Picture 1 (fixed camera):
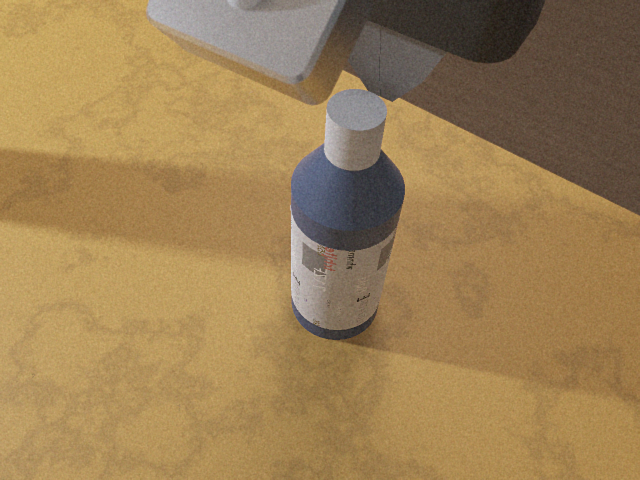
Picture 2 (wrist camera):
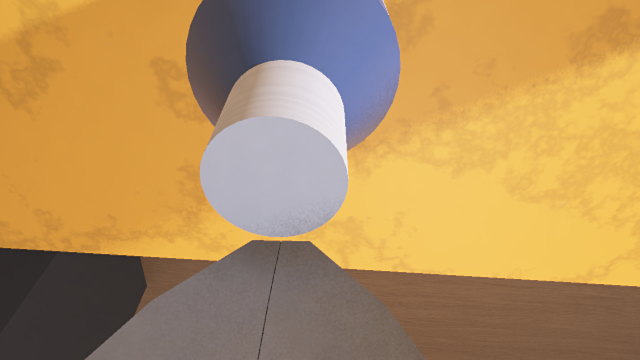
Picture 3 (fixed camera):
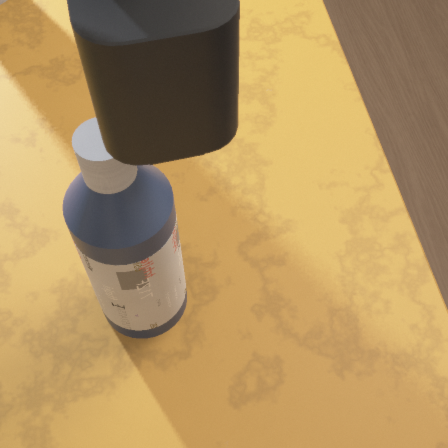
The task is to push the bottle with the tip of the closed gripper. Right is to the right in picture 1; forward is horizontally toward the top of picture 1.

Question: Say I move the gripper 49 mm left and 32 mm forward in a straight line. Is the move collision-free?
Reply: Yes
